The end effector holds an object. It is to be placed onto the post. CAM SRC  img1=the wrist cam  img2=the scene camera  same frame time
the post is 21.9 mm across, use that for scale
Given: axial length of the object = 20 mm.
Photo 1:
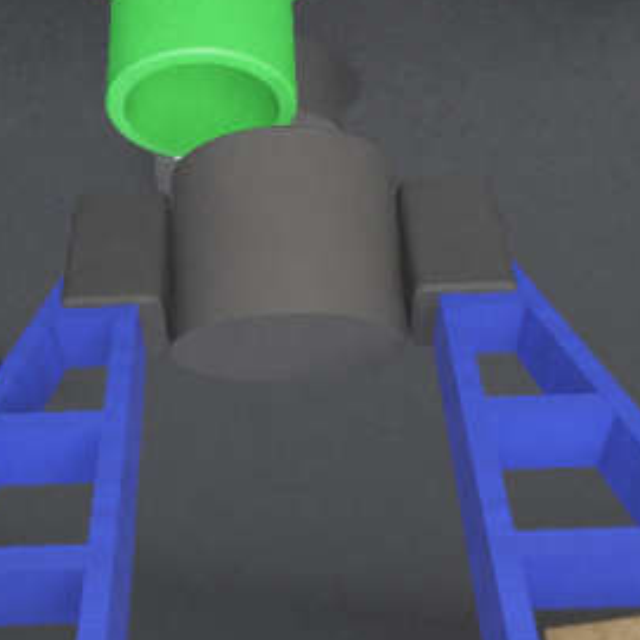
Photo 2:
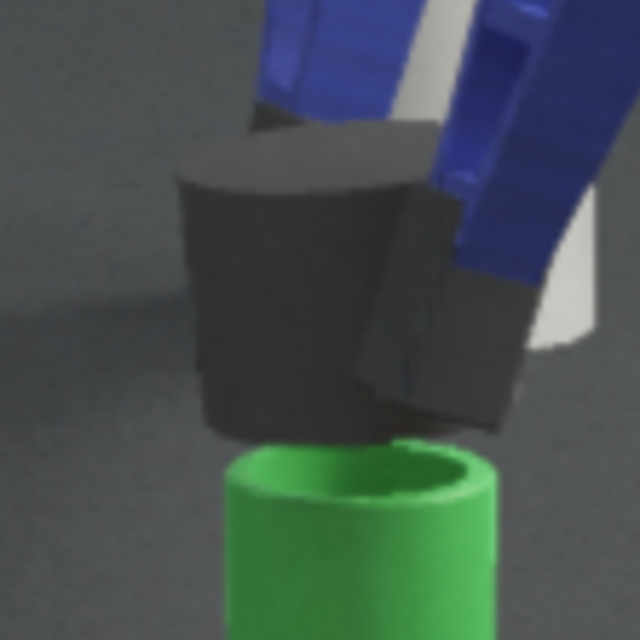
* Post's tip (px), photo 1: (201, 110)
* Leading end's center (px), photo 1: (282, 177)
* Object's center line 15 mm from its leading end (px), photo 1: (286, 302)
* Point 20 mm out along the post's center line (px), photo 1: (201, 266)
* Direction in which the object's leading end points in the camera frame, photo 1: [-0.02, -0.92, 0.39]
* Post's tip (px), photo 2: (359, 469)
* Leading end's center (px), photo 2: (362, 406)
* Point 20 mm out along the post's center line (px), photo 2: (358, 228)
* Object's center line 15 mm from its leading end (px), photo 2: (344, 222)
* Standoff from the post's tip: 8 mm
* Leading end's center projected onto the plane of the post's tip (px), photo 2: (363, 498)
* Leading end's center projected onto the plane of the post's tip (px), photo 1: (279, 122)
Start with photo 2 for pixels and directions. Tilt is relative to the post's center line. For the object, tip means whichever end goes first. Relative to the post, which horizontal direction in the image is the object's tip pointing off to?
Right
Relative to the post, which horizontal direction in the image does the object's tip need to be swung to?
Left
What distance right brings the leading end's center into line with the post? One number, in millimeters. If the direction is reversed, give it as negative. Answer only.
0
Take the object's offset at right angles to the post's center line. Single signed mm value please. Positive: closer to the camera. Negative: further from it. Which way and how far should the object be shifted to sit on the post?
-9
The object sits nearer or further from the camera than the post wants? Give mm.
Nearer, 9 mm.
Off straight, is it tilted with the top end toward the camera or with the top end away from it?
Top toward
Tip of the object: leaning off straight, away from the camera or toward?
Away
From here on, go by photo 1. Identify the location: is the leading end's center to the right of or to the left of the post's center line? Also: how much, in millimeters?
9 mm right
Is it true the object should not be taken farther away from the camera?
Yes
